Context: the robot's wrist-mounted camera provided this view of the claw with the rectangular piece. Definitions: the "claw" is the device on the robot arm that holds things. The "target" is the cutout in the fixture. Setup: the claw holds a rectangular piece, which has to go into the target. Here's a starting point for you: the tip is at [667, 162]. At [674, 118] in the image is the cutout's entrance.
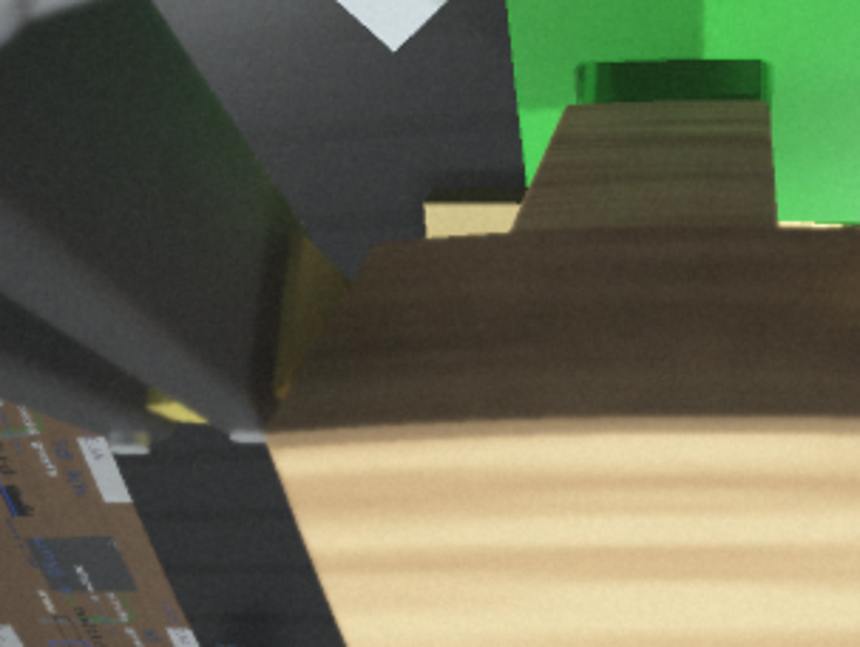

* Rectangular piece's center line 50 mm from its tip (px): [649, 278]
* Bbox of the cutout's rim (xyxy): [577, 61, 768, 176]
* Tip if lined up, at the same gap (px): [668, 161]
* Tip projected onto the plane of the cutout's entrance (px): [673, 119]

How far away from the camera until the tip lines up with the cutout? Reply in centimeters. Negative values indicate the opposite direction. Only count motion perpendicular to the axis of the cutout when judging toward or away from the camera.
-0.02

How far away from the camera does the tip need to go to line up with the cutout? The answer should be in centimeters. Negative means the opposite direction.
-0.02

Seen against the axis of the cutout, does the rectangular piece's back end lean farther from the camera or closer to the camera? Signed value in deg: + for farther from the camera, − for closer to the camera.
0

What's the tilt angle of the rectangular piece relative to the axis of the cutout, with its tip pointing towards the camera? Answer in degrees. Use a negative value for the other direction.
0
